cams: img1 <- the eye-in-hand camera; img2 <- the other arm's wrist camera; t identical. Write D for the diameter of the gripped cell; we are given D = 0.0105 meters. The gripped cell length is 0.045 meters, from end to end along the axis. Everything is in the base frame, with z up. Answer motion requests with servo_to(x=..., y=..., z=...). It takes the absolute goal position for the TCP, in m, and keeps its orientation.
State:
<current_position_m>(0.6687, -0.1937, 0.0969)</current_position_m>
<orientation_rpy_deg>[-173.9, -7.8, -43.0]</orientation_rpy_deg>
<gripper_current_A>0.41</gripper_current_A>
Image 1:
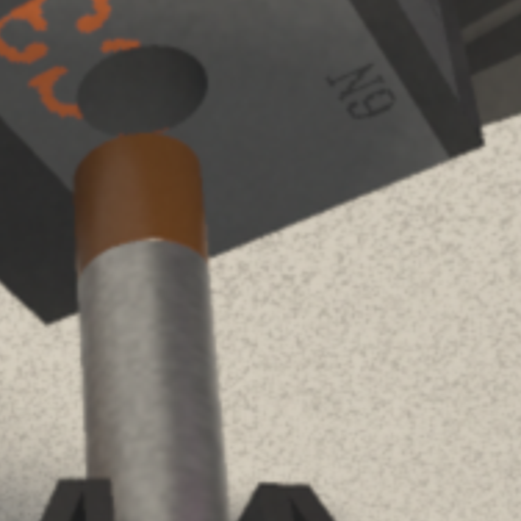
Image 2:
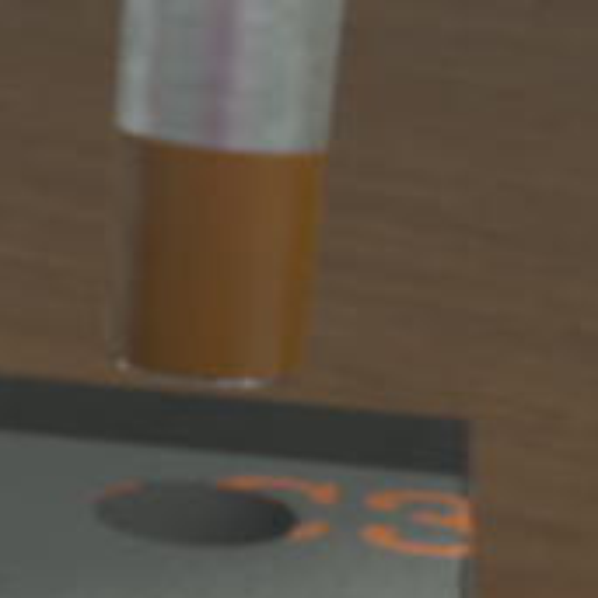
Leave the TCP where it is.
servo_to(x=0.6687, y=-0.1937, z=0.0969)
